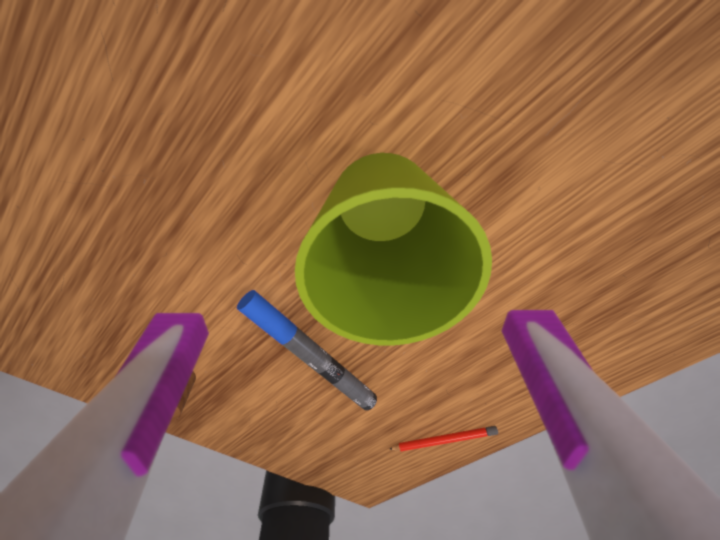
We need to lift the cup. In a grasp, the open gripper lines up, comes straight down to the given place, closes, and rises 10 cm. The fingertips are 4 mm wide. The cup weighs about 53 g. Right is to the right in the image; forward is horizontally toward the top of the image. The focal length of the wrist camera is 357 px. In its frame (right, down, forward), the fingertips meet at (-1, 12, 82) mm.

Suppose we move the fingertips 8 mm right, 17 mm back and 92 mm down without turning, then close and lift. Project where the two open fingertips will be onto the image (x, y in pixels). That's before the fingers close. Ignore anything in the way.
(298, 206) and (444, 206)

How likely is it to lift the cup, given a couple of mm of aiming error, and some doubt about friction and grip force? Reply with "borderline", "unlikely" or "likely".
unlikely
